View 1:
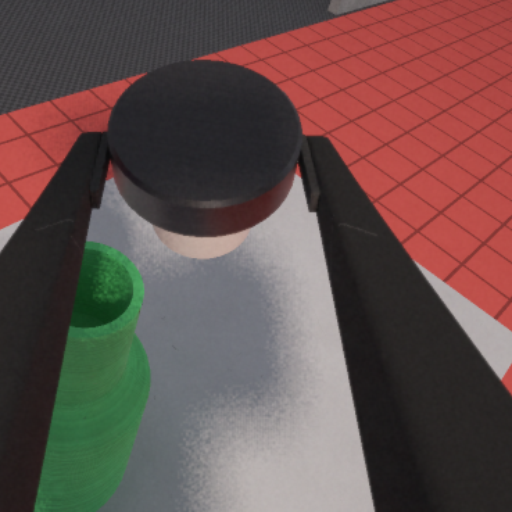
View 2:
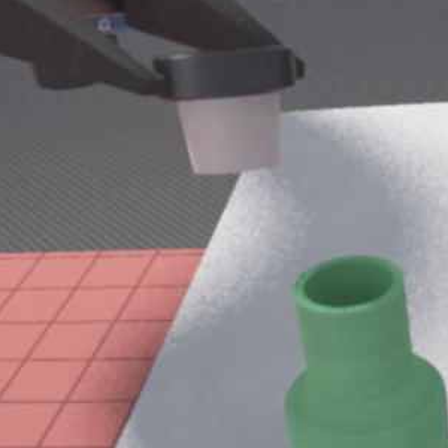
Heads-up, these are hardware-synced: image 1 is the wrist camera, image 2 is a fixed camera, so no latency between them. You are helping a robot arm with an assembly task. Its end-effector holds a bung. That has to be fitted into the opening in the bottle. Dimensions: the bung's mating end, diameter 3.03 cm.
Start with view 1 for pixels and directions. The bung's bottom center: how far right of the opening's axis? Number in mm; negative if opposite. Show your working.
Bottom at x=201, y=213, opening at x=84, y=285
Gap along the axis ≈ 49.1 mm
Pushed straight in, it lands at x=166, y=328
Its miss has a component of 89.8 px right
Scale that way ≈ 3.23 px/mm
Offset = 89.8 / 3.23 = 27.8 mm
=> +27.8
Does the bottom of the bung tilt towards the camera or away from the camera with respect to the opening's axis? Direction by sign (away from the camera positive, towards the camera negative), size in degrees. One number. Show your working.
If it were straight, the bung would be seen about 48° from end-on
It's seen about 33° from end-on
Its top leans 48 - 33 = 15° towards the camera, so its bottom points away from the camera
=> +15
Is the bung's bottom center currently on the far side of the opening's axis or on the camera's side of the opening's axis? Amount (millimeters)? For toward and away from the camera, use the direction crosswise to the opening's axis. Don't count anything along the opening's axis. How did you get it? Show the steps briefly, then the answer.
View 1: bottom at x=201, y=213, opening at x=84, y=285
View 2: bottom at x=237, y=167, opening at x=348, y=283
Let g be the gap along the axis, d the offset away from view 1's camera, and s the offset to the right in view 1
s ≈ 27.8 mm
In view 1 it looks 22.0 mm out along the axis: 0.63 g + 0.77 d - 0.08 s = 22.0
In view 2 it looks 40.3 mm out along the axis: 0.87 g - 0.45 d - 0.23 s = 40.3
Solving: g = 49.1 mm, d = -8.8 mm
=> 8.8 mm to the camera's side
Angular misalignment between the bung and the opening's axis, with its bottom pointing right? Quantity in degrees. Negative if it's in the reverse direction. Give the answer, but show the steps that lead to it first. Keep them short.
Bottom at x=201, y=213
30 mm back along its center line: x=204, y=139
If it were straight, that would be at x=230, y=121
The difference has a component of 23.0 px left
At about 4.39 px/mm, that's 23.0 / 4.39 = 5.2 mm
Its top leans asin(5.2 / 30) = 10° that way, so its bottom points right
=> +10
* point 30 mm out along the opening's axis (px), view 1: x=95, y=218
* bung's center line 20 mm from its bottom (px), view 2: x=228, y=102
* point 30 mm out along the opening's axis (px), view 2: x=336, y=204
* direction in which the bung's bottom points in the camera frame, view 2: [0.08, 0.96, 0.28]
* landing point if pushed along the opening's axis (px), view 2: x=264, y=302
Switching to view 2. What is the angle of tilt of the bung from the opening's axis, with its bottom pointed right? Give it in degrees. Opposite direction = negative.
-3
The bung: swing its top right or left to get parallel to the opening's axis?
left
